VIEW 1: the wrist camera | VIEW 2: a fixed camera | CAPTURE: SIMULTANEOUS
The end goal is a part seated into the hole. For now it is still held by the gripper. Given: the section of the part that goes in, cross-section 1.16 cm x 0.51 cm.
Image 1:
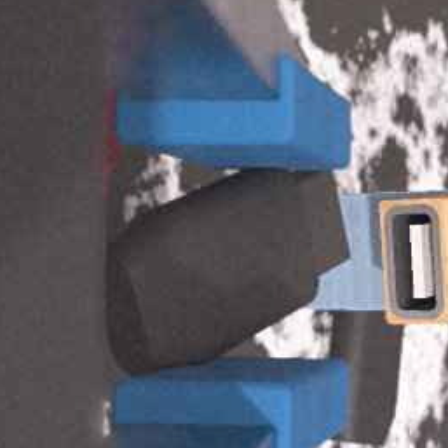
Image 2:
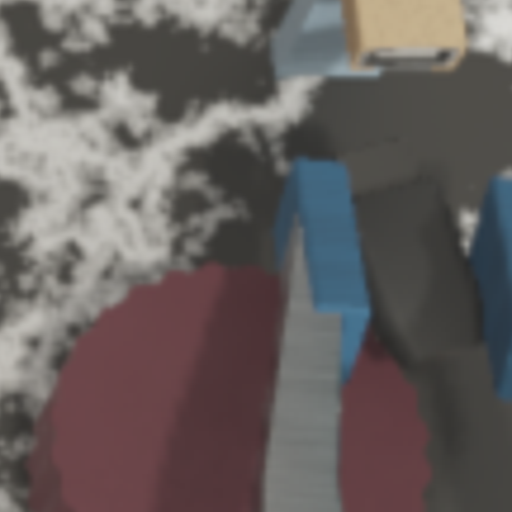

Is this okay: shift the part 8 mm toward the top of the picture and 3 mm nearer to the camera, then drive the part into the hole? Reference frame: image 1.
Not yet. That move goes the wrong way. Tilt the part's back end 14° toward the top of the picture and 7° nearer to the camera, pivoting on its tip. Move the part 8 mm toward the bottom of the picture and 3 mm nearer to the camera. Then push it straight in.
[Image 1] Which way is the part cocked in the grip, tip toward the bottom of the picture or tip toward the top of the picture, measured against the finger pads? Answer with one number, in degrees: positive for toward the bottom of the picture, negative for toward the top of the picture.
-21
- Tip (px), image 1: (326, 212)
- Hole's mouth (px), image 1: (414, 262)
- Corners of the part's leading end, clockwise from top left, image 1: (300, 166), (333, 165), (353, 259), (320, 258)
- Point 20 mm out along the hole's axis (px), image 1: (321, 280)
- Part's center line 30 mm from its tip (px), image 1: (139, 307)
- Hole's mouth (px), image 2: (407, 57)
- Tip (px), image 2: (365, 148)
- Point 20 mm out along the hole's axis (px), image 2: (425, 183)
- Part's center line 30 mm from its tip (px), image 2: (437, 339)
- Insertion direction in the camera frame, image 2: [-0.02, -0.90, 0.44]
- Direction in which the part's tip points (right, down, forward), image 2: [-0.27, -0.90, 0.33]
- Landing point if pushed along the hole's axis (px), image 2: (354, 67)
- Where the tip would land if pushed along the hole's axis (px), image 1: (386, 206)
